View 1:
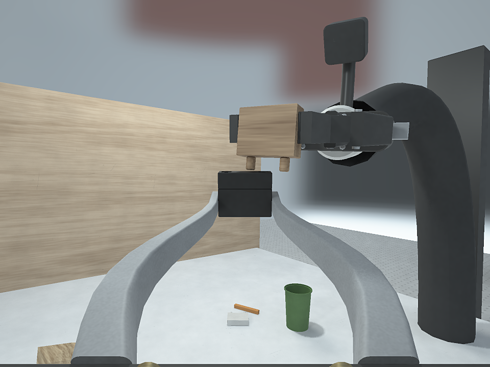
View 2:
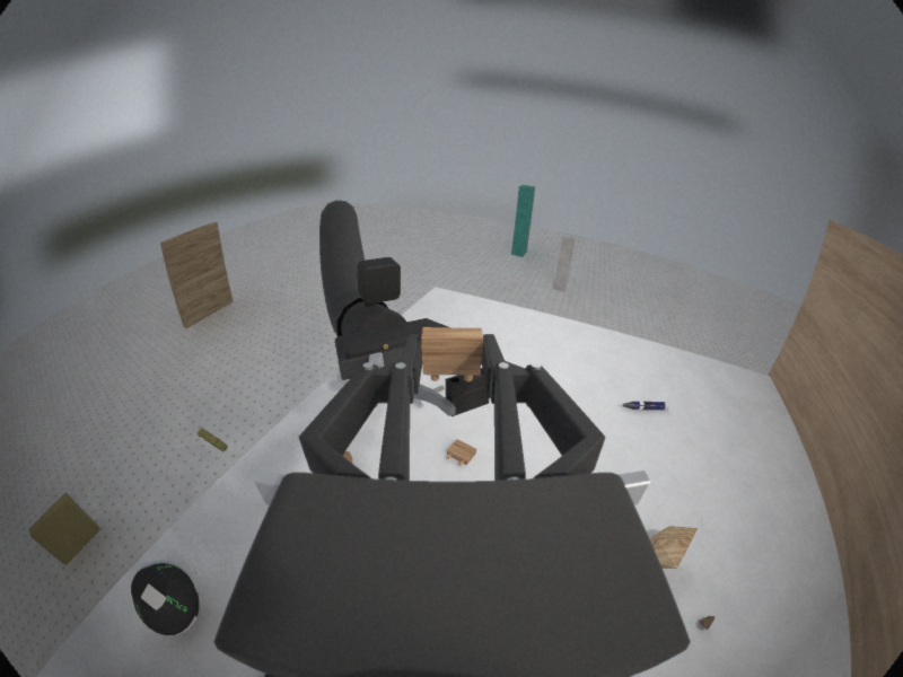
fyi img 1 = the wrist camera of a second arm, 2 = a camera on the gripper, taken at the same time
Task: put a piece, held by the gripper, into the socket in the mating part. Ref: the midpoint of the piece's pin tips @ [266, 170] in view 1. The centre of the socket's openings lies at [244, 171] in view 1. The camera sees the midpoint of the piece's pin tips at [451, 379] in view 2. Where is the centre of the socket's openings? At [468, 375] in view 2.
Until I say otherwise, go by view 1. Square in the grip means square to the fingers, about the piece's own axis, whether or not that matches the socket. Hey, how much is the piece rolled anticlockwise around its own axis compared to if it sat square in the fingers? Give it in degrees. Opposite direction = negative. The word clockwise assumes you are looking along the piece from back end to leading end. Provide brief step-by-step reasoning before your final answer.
Across its leading end, its midline runs from [246, 169] to [288, 171]
Square in the fingers, that would run from [246, 169] to [288, 171]
So it's rolled about 0°
So: 0

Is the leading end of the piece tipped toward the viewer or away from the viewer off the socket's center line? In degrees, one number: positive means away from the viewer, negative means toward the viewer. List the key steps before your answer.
If it were straight, the piece would be seen about 83° from end-on
It's seen about 92° from end-on
Its back end leans 92 - 83 = 9° away from the viewer, so its leading end points toward the viewer
So: -9

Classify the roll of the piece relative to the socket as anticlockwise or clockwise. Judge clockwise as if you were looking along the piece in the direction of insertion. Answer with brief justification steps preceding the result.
Across its leading end, its midline runs from [246, 169] to [288, 171]
Matched to the socket, that would run from [243, 169] to [289, 172]
So it's rolled about 30° clockwise
So: Clockwise

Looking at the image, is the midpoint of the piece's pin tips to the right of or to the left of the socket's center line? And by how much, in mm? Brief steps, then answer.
Leading end at [266, 170], socket at [244, 171]
Gap along the axis ≈ 0.6 mm
Pushed straight in, it lands at [266, 171]
Its miss has a component of 21.7 px to the right
Scale that way ≈ 1.87 px/mm
Offset = 21.7 / 1.87 = 11.6 mm
So: Right, 11.6 mm

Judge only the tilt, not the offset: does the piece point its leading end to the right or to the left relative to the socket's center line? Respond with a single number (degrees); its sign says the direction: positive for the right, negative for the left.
-4
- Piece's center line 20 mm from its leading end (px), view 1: [269, 133]
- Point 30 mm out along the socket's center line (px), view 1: [244, 114]
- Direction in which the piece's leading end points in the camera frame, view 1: [-0.07, 1.00, 0.01]
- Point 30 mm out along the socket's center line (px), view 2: [469, 330]
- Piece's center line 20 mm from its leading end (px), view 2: [452, 352]
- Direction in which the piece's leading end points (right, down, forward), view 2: [-0.01, 0.83, 0.55]
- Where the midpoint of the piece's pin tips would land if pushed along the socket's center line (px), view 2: [451, 380]
